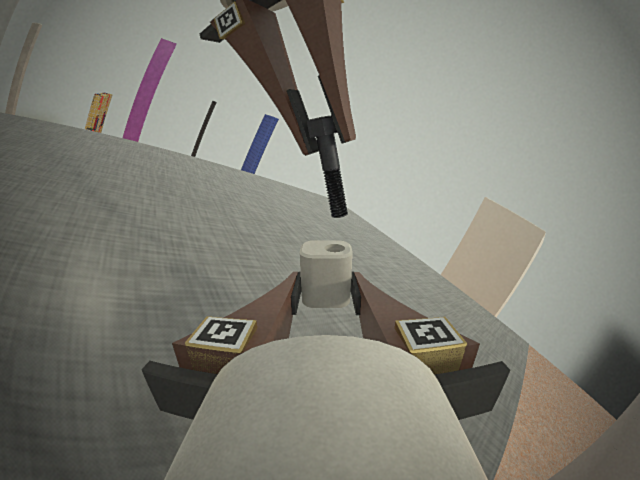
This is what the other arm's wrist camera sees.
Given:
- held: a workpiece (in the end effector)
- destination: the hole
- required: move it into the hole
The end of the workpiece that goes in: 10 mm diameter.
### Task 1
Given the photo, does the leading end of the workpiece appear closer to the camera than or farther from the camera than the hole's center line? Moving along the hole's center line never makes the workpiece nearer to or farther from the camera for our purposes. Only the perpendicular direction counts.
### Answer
farther

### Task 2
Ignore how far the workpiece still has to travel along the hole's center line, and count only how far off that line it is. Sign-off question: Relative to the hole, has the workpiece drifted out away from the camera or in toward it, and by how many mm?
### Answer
Out away from the camera, 7.9 mm

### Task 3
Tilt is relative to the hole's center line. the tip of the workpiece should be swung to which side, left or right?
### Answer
left

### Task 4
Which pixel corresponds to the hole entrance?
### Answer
x=334, y=247

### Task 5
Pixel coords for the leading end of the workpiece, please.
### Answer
x=339, y=215

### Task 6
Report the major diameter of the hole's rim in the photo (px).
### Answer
21 px

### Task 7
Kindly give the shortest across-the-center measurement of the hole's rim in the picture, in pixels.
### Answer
8 px

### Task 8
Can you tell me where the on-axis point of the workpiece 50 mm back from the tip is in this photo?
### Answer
x=323, y=126

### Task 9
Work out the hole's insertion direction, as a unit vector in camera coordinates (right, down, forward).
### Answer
[0.00, 0.94, 0.35]

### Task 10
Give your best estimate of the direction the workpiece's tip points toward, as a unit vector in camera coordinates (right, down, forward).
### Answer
[0.18, 0.91, 0.38]

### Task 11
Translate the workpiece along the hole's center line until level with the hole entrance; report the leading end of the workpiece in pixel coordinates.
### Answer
x=339, y=242

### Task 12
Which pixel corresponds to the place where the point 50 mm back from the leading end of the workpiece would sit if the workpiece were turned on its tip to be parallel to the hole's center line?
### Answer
x=340, y=125
